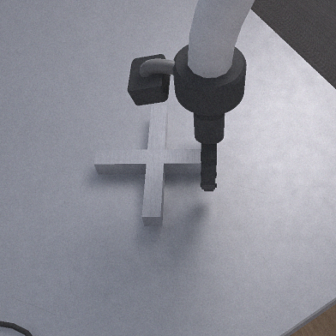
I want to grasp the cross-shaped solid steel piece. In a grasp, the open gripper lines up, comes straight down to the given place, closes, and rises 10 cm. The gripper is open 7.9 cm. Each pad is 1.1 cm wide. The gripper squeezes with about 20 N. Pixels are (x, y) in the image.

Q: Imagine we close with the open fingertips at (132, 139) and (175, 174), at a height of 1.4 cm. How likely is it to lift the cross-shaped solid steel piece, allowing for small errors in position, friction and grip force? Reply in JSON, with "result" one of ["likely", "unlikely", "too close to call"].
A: {"result": "likely"}
